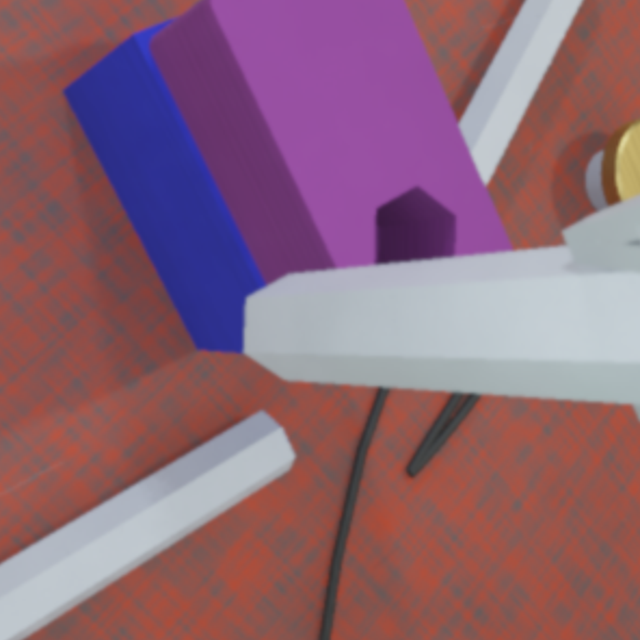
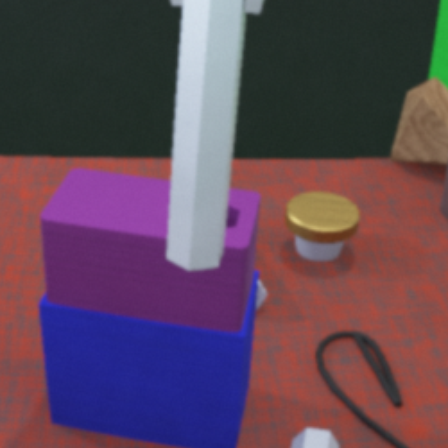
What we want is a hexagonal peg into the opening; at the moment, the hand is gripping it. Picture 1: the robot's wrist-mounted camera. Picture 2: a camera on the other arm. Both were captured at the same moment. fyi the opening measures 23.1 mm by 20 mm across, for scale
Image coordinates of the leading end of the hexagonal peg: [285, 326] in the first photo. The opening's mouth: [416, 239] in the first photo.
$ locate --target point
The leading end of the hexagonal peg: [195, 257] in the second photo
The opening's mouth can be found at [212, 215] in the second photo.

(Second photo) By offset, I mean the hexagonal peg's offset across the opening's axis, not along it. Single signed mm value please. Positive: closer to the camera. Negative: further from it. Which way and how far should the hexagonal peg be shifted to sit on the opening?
-37.0
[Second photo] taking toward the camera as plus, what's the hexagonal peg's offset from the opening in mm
+37.0 mm
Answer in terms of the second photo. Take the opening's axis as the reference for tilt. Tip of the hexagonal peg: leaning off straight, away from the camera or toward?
Toward
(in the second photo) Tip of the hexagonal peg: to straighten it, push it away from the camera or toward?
Away
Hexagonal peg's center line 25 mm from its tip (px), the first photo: [353, 325]
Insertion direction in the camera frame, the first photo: [-0.55, 0.06, 0.83]
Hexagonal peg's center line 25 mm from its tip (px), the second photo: [200, 190]
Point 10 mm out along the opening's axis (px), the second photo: [213, 192]
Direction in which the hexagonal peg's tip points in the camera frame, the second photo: [-0.10, 0.94, 0.33]
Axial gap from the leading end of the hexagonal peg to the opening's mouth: 5.9 mm
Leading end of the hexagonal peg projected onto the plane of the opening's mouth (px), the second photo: [194, 271]
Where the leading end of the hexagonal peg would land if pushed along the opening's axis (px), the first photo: [272, 326]
